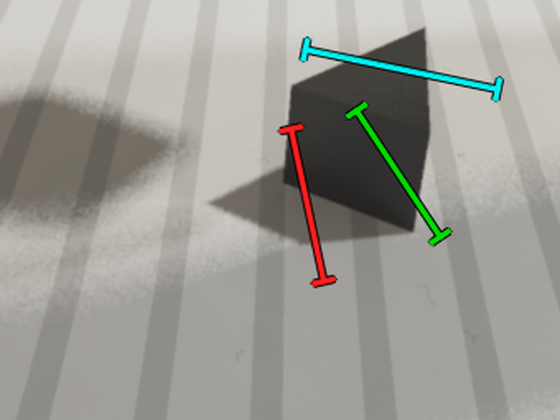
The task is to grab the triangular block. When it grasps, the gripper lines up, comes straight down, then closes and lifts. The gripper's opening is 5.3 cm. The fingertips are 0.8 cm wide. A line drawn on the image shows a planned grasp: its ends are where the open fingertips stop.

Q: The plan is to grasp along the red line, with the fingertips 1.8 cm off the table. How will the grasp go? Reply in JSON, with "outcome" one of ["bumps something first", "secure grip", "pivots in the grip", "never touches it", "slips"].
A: {"outcome": "bumps something first"}
